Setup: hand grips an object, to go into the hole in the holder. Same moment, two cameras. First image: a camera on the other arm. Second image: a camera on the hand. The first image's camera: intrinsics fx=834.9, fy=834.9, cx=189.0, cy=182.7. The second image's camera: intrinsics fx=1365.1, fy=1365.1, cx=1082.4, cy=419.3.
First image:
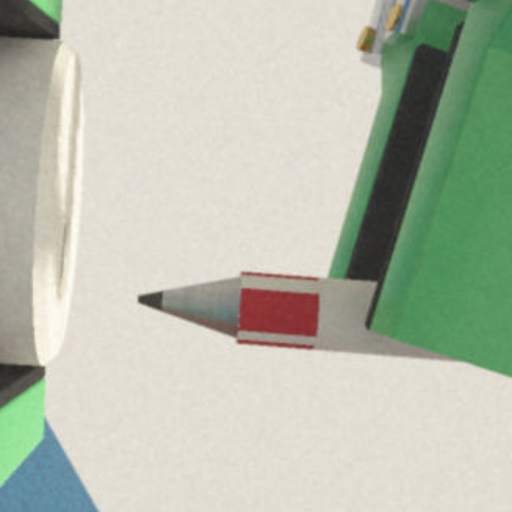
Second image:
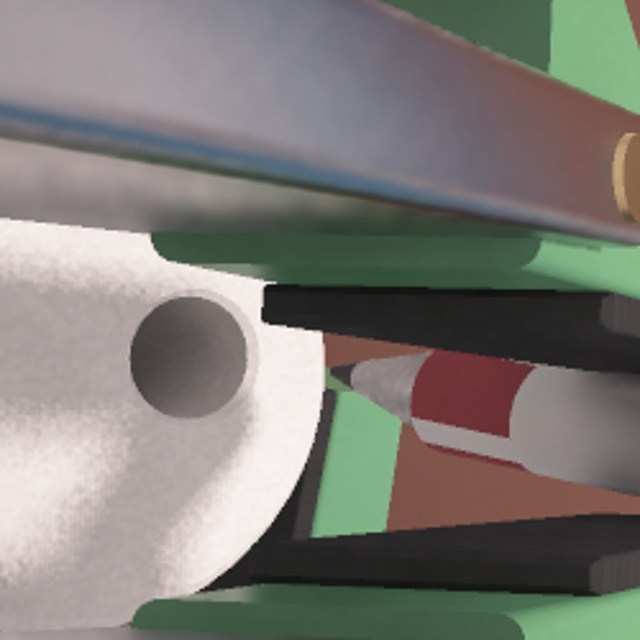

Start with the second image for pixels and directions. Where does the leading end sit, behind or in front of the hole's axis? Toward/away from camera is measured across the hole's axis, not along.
Behind
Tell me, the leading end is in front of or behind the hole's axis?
Behind
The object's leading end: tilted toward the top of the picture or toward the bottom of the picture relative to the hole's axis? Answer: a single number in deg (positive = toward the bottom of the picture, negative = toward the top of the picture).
-5
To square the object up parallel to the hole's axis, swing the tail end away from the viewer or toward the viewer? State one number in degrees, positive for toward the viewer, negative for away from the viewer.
1
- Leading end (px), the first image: (137, 299)
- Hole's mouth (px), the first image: (65, 255)
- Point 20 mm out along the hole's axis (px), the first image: (206, 264)
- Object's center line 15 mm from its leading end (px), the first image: (243, 307)
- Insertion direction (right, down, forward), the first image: [-1.00, -0.06, -0.05]
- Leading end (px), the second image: (334, 371)
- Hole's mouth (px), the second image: (196, 358)
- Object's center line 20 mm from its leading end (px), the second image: (506, 407)
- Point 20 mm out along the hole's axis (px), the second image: (362, 375)
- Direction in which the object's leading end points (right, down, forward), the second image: [-0.93, -0.17, 0.33]
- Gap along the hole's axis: 10.6 mm
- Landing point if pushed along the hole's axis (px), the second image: (251, 363)
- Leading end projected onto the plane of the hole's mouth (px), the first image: (63, 294)
